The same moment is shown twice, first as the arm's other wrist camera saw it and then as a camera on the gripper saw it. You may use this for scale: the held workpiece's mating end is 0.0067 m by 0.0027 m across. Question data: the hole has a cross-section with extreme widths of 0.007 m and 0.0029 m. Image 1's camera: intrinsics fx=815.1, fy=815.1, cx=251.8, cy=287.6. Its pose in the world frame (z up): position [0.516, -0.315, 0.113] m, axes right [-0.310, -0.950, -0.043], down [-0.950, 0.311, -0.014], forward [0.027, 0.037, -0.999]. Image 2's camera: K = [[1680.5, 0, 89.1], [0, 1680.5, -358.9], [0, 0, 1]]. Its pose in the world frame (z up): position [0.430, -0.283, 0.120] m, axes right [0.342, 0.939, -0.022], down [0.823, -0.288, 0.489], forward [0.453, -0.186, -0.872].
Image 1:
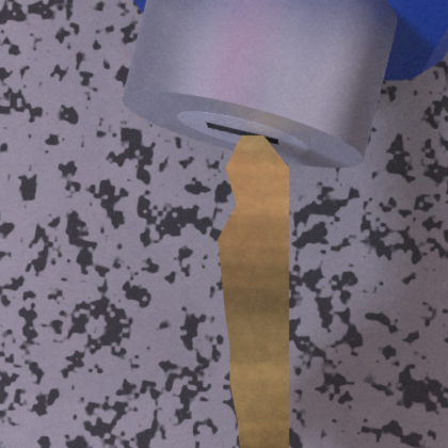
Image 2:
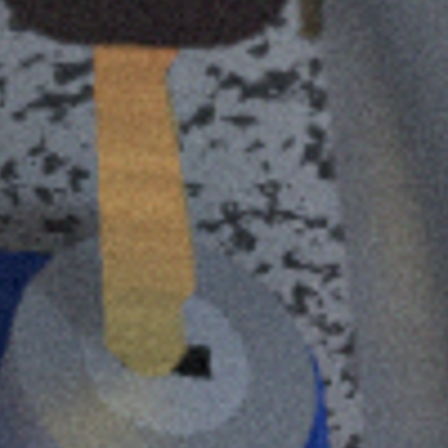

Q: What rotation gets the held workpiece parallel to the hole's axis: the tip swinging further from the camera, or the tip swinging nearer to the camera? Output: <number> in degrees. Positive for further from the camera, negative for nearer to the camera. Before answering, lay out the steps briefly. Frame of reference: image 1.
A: If it were straight, the held workpiece would be seen about 80° from end-on
It's seen about 79° from end-on
Its rear end leans 80 - 79 = 1° nearer to the camera, so its tip points further from the camera
Final answer: -1
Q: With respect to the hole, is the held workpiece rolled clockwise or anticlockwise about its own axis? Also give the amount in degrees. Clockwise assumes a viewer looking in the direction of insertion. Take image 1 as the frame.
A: clockwise, 3 degrees
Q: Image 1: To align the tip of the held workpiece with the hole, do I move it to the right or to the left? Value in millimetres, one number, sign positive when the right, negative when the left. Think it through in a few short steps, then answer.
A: Tip at (252, 138), hole at (242, 133)
Gap along the axis ≈ 0.4 mm
Pushed straight in, it lands at (253, 133)
Its miss has a component of 10.4 px to the right
Scale that way ≈ 10.69 px/mm
Offset = 10.4 / 10.69 = 1.0 mm
Final answer: -1.0
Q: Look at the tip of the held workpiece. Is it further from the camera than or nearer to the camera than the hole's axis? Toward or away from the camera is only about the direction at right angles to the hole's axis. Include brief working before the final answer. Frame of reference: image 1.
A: Image 1: tip at (252, 138), hole at (242, 133)
Image 2: tip at (153, 360), hole at (165, 356)
Let g be the gap along the axis, d the offset away from image 1's camera, and s the offset to the right in image 1
s ≈ 1.0 mm
In image 1 it looks 0.2 mm out along the axis: 0.98 g + 0.18 d = 0.2
In image 2 it looks -0.6 mm out along the axis: 0.64 g + 0.75 d - 0.16 s = -0.6
Solving: g = 0.4 mm, d = -0.9 mm
Final answer: nearer
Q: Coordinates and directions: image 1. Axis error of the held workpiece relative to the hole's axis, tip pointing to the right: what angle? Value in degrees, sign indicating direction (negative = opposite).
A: -14
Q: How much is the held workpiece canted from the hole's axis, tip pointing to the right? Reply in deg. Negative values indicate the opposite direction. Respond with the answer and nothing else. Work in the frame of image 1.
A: -14
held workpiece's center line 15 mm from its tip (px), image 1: (252, 299)
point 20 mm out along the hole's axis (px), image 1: (191, 339)
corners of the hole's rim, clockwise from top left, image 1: (205, 121), (278, 138), (278, 144), (208, 127)
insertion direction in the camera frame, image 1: [0.24, -0.97, 0.00]
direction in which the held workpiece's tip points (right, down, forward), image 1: [0.00, -1.00, 0.01]
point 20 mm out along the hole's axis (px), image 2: (232, 169)
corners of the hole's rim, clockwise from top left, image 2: (120, 332), (210, 347), (211, 380), (120, 366)
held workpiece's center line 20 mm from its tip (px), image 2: (148, 165)
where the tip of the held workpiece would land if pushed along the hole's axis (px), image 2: (152, 364)
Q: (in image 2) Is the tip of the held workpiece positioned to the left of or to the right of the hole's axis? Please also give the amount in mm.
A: left, 0.8 mm
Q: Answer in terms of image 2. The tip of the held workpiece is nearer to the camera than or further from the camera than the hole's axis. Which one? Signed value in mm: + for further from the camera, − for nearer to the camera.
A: -1.1
